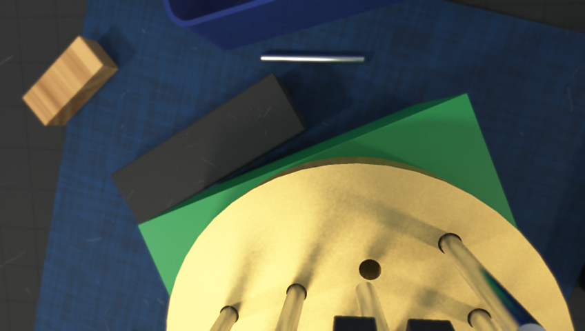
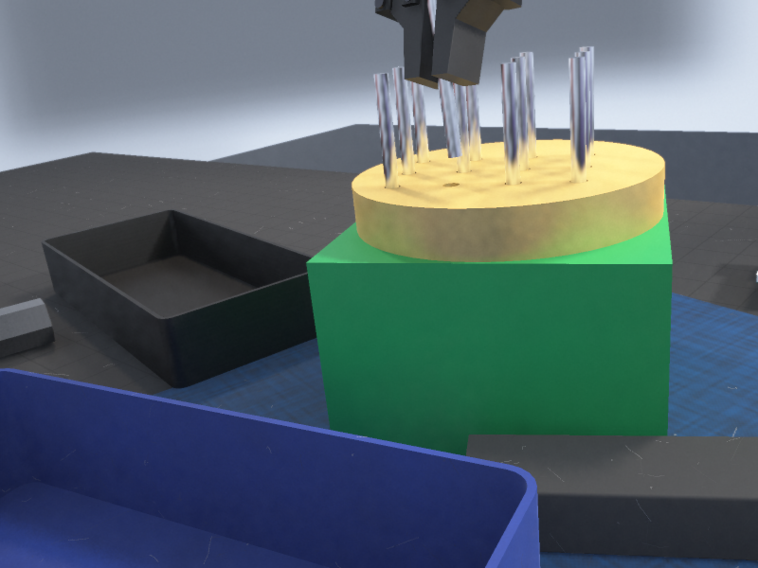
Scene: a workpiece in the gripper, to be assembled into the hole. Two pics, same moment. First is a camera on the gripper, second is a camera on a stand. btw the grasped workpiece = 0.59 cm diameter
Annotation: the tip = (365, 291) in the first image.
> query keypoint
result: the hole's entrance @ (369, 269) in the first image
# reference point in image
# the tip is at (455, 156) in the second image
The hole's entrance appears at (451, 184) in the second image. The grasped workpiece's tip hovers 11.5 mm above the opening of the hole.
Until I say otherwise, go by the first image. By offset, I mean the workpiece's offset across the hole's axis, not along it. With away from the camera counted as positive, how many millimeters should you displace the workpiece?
-1.1 mm

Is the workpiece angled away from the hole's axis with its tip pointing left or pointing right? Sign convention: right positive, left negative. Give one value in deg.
-4

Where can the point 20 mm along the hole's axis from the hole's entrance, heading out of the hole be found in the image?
(375, 302)

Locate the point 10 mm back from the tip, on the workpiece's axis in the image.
(370, 310)

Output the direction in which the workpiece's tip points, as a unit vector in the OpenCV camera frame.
[0.08, -0.13, 0.99]

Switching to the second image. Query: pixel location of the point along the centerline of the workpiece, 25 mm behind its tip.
(446, 93)

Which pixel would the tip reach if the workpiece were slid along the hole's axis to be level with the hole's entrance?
(457, 184)

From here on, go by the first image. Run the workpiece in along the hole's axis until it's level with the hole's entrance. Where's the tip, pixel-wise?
(363, 273)

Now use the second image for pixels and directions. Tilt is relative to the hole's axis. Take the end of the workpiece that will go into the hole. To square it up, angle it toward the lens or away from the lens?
Away from the lens

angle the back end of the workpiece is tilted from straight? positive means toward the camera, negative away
-2°
